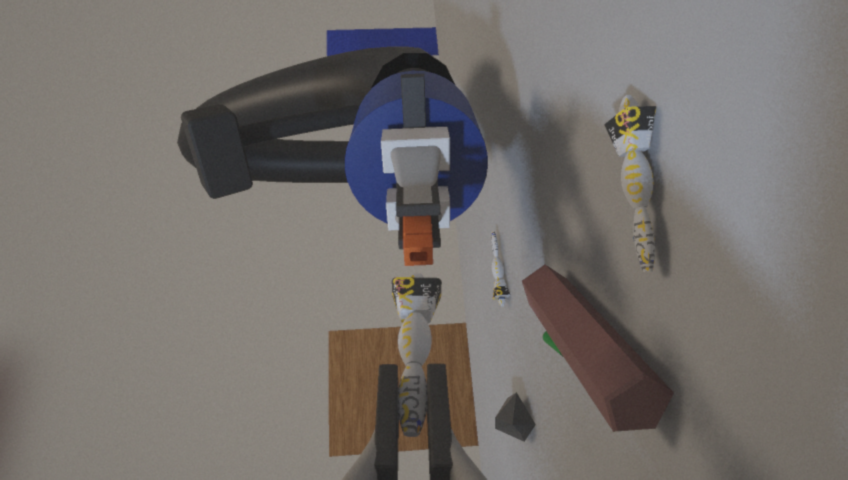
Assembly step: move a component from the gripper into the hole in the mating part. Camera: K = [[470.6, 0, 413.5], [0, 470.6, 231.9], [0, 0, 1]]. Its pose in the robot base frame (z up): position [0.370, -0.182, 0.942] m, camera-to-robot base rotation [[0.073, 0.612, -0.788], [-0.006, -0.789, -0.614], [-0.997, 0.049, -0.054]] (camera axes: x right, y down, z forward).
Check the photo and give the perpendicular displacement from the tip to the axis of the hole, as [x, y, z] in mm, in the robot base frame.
[0.1, -6.0, -0.9]

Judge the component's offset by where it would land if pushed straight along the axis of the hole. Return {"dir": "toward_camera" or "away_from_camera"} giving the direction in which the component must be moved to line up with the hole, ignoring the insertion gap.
{"dir": "away_from_camera"}

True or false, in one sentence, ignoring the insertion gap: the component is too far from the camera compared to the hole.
False, it is not too far from the camera.

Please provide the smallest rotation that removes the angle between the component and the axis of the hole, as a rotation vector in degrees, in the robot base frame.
[0, 3, 0]

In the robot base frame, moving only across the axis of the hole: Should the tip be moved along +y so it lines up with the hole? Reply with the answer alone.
No

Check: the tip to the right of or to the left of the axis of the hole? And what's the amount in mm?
0.8 mm left

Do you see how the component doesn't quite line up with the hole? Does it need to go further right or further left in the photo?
It needs to go further right.

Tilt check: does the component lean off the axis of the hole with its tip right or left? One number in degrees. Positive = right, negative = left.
3

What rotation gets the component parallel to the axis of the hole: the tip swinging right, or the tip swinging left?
Left
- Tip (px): [417, 275]
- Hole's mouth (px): [418, 256]
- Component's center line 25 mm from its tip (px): [415, 327]
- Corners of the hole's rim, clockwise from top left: [409, 252], [427, 251], [427, 260], [409, 261]
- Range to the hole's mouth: 19.2 cm
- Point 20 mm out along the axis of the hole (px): [419, 291]
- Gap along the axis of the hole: 17.7 mm
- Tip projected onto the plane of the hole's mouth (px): [416, 245]
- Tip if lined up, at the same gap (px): [419, 287]
